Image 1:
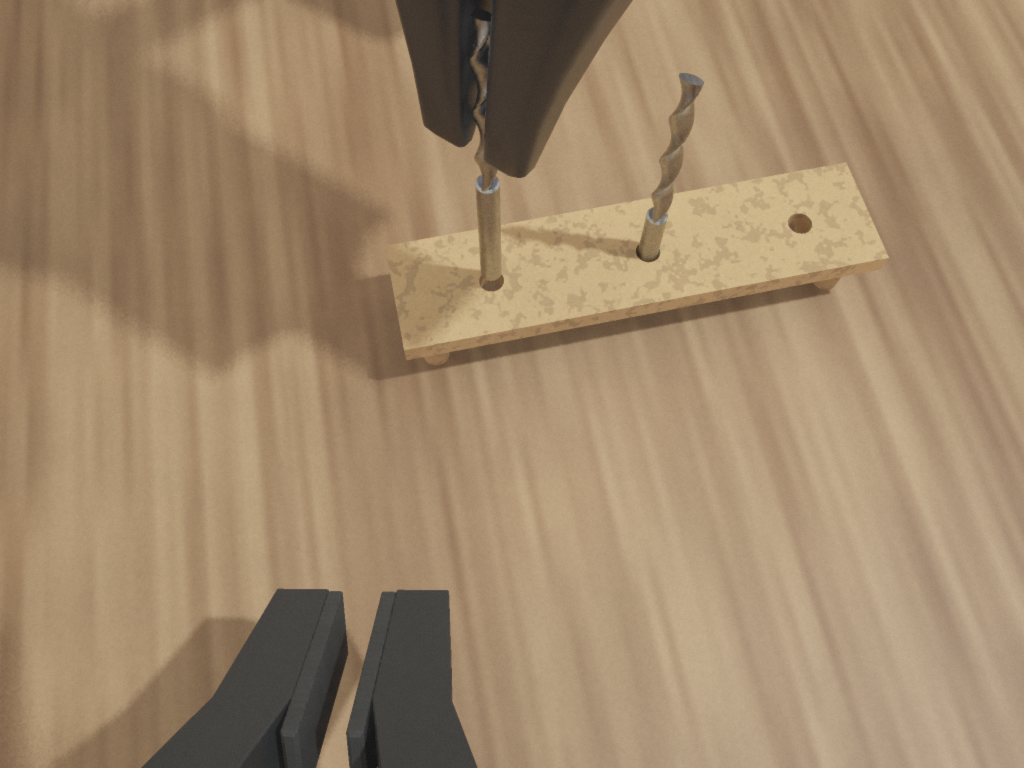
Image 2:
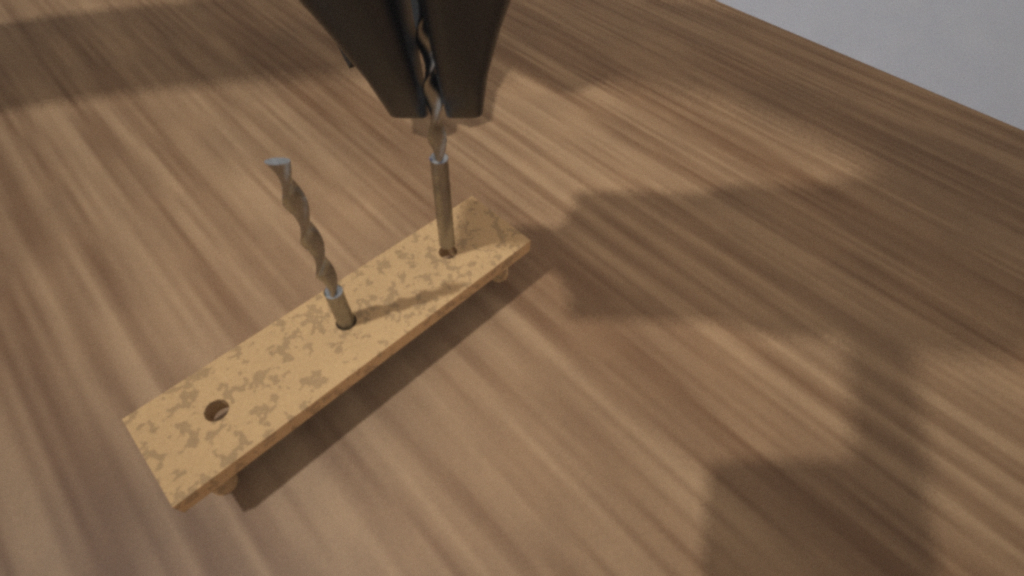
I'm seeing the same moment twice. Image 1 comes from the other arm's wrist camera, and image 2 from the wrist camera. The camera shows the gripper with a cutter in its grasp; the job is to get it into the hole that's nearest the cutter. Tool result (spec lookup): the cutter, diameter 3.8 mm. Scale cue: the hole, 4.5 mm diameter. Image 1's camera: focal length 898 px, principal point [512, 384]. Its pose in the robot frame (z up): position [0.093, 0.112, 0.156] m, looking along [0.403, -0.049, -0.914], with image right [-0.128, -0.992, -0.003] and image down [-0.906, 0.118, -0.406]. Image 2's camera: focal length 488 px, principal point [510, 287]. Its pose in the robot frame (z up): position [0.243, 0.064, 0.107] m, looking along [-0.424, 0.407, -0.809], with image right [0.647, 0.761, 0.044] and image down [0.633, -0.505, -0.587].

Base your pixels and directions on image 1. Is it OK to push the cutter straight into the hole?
Yes. It's lined up and straight, so slide it straight in.
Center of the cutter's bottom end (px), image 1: [491, 272]
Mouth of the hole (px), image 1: [491, 280]
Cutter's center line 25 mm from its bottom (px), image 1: [487, 188]
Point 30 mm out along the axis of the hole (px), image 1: [486, 178]
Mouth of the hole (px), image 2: [447, 251]
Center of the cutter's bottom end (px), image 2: [447, 244]
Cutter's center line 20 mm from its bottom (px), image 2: [441, 181]
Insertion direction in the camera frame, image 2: [-0.04, 0.59, 0.81]
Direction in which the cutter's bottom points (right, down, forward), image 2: [-0.04, 0.59, 0.81]
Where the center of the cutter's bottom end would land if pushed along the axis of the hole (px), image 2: [447, 251]
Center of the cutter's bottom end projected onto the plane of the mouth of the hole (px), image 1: [491, 280]
